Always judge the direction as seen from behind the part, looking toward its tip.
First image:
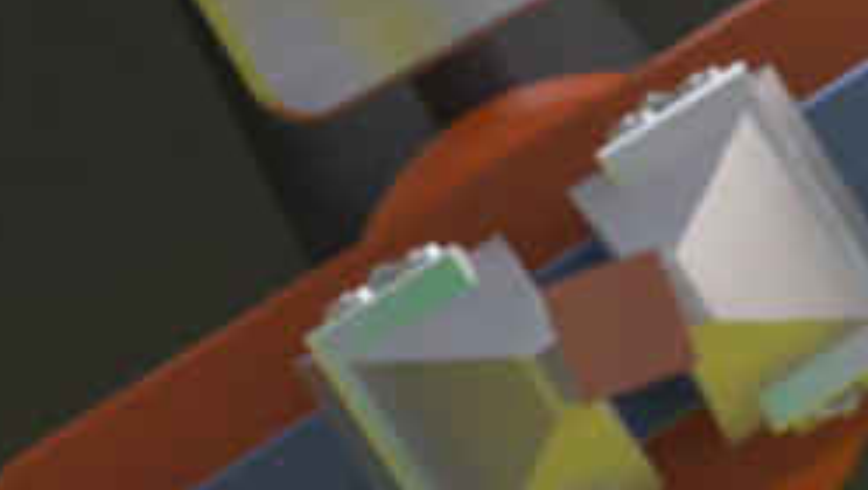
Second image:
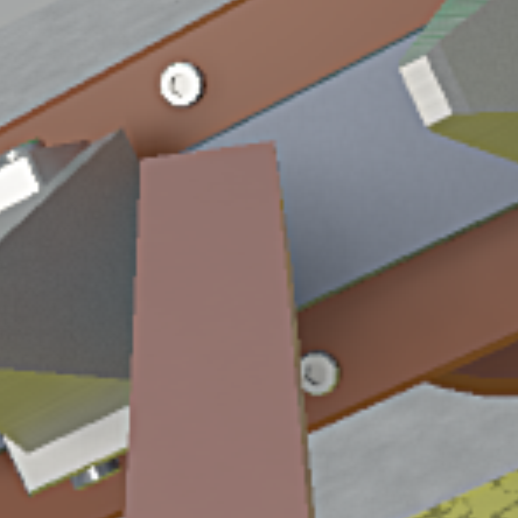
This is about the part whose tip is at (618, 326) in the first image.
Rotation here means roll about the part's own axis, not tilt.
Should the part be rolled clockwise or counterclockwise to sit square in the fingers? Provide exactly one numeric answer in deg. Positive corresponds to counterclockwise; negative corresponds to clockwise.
-12
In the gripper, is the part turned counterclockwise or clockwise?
Counterclockwise
